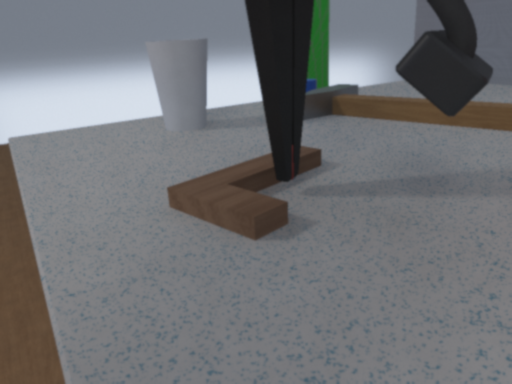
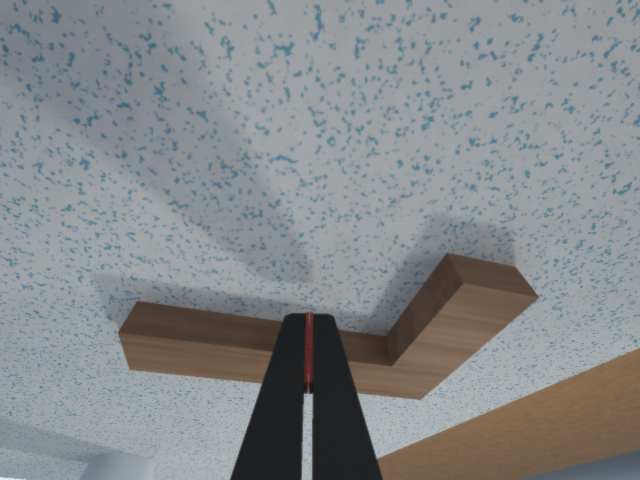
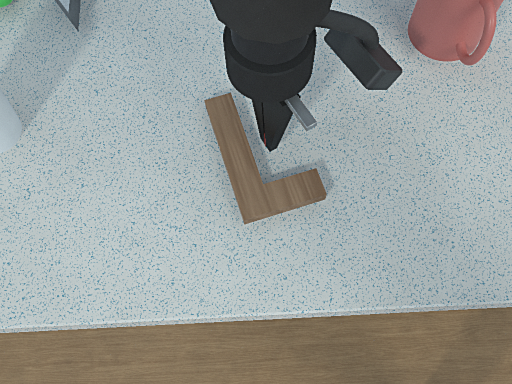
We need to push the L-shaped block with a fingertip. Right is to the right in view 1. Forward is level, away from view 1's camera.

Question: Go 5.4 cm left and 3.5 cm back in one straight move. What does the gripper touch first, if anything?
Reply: The L-shaped block
